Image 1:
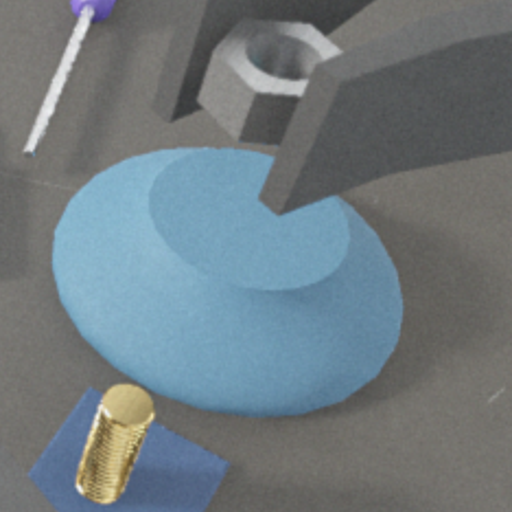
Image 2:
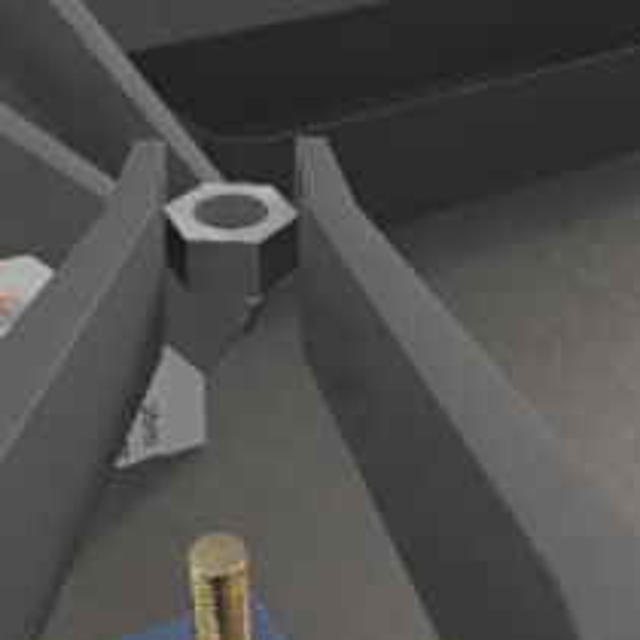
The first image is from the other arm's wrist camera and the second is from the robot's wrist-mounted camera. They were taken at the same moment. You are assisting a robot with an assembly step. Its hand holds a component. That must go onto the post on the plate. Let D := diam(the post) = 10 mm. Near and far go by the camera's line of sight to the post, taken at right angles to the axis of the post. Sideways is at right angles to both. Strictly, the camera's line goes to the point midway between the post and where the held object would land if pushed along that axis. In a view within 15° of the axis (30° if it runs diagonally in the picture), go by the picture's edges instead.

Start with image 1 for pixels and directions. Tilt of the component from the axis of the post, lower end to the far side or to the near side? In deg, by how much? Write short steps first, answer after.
If it were straight, the component would be seen about 55° from end-on
It's seen about 55° from end-on
Its upper end leans 55 - 55 = 0°
So: 0°
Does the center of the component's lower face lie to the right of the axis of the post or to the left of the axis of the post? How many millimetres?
Right, 2.9 mm
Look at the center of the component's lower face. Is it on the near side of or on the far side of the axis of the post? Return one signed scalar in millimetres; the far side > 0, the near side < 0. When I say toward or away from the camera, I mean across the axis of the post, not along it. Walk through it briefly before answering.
Image 1: lower end at [263, 108], post at [128, 404]
Image 2: lower end at [231, 266], post at [218, 552]
Let g be the gap along the axis, d the offset away from image 1's camera, and s the offset to the right in image 1
s ≈ 2.9 mm
In image 1 it looks 44.9 mm out along the axis: 0.61 g + 0.79 d - 0.01 s = 44.9
In image 2 it looks 36.3 mm out along the axis: 0.71 g - 0.6 d - 0.37 s = 36.3
Solving: g = 60.9 mm, d = 9.8 mm
So: 9.8
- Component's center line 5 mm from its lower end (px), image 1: [275, 78]
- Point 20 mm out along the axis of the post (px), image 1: [154, 336]
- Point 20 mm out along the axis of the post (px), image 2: [216, 456]
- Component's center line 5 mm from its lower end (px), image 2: [230, 234]
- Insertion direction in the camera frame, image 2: [0.01, 0.92, 0.39]
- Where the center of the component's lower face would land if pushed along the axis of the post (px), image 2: [236, 599]
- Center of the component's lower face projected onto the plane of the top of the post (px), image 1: [158, 370]
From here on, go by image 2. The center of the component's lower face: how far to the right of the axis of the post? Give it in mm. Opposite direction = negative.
2.9
